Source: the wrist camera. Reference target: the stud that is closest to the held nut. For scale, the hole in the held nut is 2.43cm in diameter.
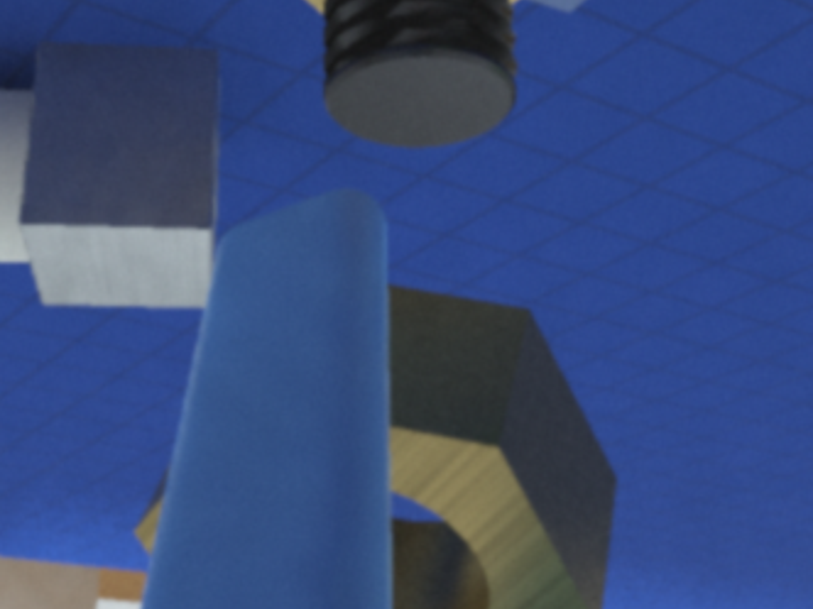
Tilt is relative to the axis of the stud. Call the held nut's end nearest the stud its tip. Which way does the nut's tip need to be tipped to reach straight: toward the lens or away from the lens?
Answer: Toward the lens, by 33°.
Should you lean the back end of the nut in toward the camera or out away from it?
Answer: away
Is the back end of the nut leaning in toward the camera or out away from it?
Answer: toward
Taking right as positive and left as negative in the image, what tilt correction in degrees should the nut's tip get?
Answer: -13°
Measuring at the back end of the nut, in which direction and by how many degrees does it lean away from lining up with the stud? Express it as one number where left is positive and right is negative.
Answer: +13°
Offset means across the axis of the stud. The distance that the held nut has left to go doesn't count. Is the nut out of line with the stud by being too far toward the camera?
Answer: Yes
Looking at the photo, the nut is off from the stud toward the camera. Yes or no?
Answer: Yes
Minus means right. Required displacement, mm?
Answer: -2.9 mm
